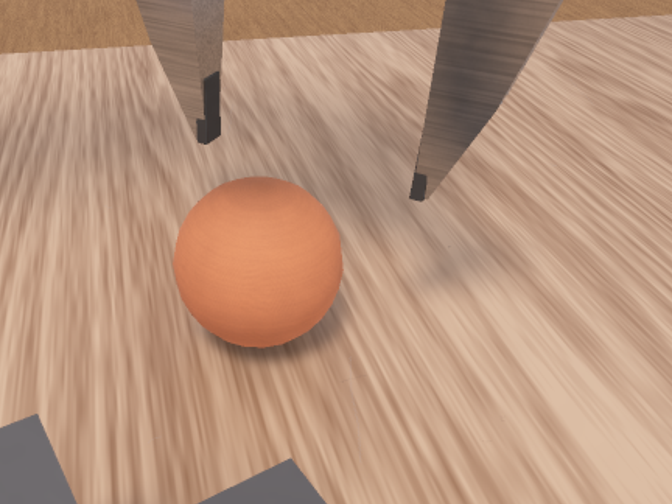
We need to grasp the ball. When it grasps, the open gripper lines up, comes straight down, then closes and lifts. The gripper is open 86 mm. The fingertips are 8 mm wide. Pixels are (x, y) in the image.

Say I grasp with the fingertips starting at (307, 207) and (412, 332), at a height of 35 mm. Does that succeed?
No
